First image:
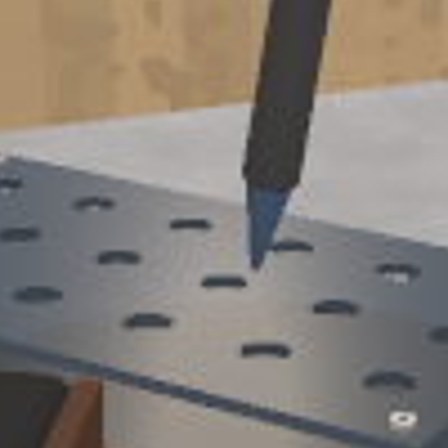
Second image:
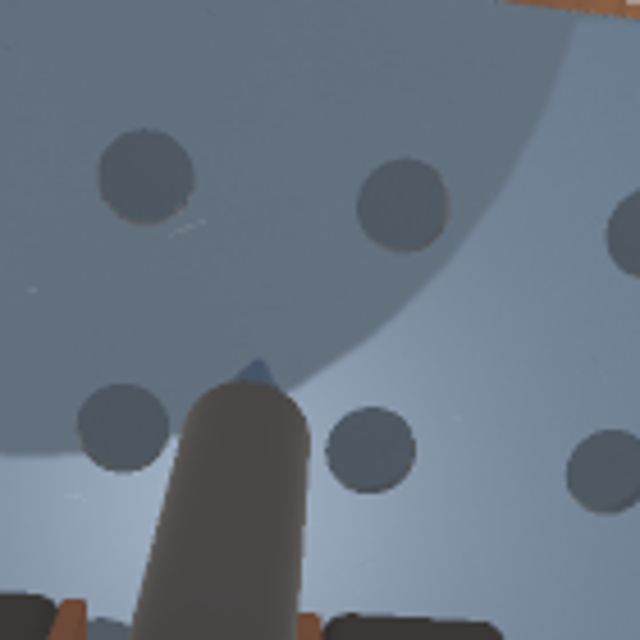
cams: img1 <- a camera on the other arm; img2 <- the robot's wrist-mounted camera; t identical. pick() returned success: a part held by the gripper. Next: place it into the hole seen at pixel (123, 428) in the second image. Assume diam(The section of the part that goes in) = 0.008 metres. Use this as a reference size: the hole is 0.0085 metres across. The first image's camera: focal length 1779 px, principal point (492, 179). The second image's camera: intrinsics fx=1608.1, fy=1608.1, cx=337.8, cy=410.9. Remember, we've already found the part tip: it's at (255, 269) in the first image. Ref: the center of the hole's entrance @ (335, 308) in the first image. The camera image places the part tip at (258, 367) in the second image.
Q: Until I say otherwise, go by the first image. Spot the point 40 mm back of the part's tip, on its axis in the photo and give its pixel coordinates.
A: (294, 40)
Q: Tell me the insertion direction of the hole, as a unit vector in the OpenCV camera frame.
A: [-0.06, 0.96, 0.29]
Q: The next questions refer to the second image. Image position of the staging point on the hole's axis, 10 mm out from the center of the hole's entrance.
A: (119, 462)
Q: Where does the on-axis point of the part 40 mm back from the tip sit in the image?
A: (221, 590)
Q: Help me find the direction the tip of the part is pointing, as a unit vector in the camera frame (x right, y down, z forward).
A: [0.01, -0.38, 0.93]
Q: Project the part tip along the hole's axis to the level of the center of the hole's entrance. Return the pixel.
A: (253, 346)
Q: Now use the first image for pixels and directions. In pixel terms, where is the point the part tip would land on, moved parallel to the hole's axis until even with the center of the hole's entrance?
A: (254, 311)
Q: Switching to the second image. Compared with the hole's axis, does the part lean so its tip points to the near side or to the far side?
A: Near side
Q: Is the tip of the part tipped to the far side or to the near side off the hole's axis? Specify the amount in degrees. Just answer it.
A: Near side, 6.0°
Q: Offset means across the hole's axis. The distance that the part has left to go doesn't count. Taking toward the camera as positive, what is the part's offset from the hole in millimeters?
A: 7.4 mm
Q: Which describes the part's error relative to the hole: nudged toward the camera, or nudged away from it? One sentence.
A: It's nudged toward the camera.
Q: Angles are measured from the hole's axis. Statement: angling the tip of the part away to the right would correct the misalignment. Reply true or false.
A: false
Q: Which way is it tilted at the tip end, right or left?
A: right
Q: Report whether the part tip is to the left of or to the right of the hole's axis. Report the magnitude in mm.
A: Right, 12.0 mm
